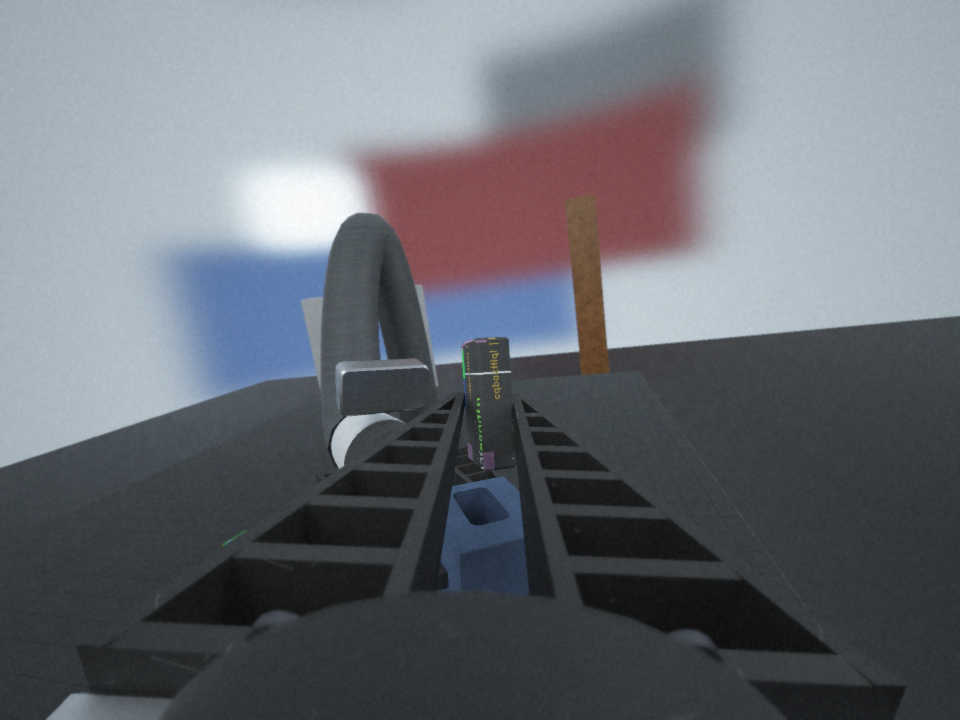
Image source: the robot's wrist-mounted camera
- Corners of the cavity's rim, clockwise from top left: [450, 493], [485, 486], [512, 517], [472, 527]
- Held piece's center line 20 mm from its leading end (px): [488, 410]
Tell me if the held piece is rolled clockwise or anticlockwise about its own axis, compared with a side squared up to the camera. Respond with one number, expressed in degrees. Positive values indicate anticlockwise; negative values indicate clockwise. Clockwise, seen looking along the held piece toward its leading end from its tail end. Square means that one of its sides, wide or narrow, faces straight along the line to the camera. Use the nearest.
17
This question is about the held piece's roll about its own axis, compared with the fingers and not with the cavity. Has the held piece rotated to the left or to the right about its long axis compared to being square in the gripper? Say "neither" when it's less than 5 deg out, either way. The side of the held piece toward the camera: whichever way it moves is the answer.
Right
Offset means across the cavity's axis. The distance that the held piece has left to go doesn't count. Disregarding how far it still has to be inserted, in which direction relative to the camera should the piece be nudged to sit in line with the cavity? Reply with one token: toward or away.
toward
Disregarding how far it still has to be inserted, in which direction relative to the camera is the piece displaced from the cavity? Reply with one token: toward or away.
away
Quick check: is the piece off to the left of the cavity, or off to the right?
It's off to the right.
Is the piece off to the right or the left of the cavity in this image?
The right
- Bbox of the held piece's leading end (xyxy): [470, 455, 516, 471]
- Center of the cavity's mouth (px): [479, 504]
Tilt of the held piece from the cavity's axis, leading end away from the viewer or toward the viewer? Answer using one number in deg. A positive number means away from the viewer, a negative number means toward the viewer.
-10
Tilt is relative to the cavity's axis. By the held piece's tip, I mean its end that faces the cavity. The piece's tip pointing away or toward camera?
toward
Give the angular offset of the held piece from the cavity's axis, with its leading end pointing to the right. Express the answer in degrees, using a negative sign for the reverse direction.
3
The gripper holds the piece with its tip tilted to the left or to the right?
The tip is tilted to the right.
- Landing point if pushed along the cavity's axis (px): [492, 497]
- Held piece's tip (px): [491, 462]
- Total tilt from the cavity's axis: 10 deg
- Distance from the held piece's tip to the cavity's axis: 7.1 mm
